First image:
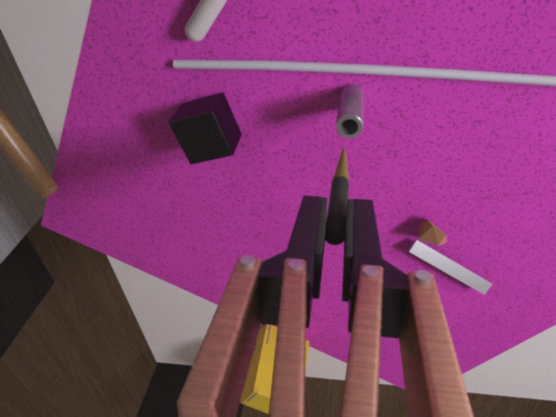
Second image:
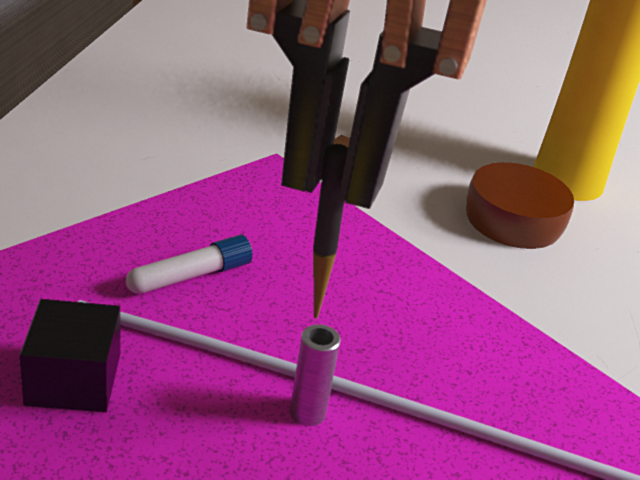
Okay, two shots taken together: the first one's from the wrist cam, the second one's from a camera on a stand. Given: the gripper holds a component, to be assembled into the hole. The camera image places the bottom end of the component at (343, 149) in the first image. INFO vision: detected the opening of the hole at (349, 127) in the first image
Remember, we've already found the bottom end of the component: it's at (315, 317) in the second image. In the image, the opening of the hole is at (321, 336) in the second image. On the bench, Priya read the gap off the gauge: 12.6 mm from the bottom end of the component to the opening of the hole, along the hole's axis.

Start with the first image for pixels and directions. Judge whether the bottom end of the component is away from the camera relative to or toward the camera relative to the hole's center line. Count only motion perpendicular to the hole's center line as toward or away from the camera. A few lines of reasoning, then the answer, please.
The first image: leading end at (343, 149), hole at (349, 127)
The second image: leading end at (315, 317), hole at (321, 336)
Let g be the gap along the axis, d the offset away from the first image's camera, and s the offset to the right in the first image
s ≈ -2.2 mm
In the first image it looks 11.0 mm out along the axis: 0.48 g + 0.88 d + 0.01 s = 11.0
In the second image it looks 6.1 mm out along the axis: 0.75 g - 0.65 d - 0.09 s = 6.1
Solving: g = 12.7 mm, d = 5.6 mm
Answer: away
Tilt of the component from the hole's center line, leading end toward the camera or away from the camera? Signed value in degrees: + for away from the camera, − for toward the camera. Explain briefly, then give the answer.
If it were straight, the component would be seen about 32° from end-on
It's seen about 32° from end-on
Its back end leans 32 - 32 = 0°
Answer: 0
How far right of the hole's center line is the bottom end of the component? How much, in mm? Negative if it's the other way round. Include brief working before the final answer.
Leading end at (343, 149), hole at (349, 127)
Gap along the axis ≈ 12.6 mm
Pushed straight in, it lands at (344, 136)
Its miss has a component of 4.2 px left
Scale that way ≈ 1.97 px/mm
Offset = 4.2 / 1.97 = 2.1 mm
Answer: -2.1
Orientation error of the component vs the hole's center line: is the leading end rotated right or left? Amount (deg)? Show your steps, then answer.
Leading end at (343, 149)
50 mm back along its center line: (337, 214)
If it were straight, that would be at (340, 214)
The difference has a component of 3.0 px left
At about 2.47 px/mm, that's 3.0 / 2.47 = 1.2 mm
Its back end leans asin(1.2 / 50) = 1° that way, so its leading end points right
Answer: right, 1°
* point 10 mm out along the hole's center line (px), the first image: (349, 137)
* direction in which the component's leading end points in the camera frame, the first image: [0.17, -0.64, 0.75]
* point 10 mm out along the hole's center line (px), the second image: (325, 314)
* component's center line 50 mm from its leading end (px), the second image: (332, 191)
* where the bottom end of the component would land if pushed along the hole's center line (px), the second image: (311, 345)
